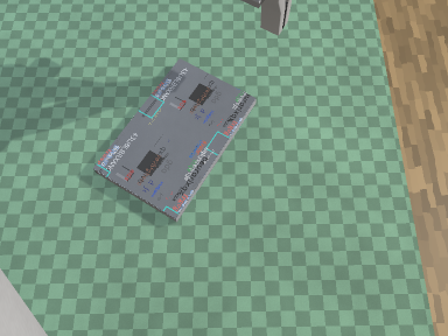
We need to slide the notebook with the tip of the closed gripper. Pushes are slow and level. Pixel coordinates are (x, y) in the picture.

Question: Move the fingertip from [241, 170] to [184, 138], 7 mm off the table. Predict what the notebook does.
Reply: It slides along with almost no turn.
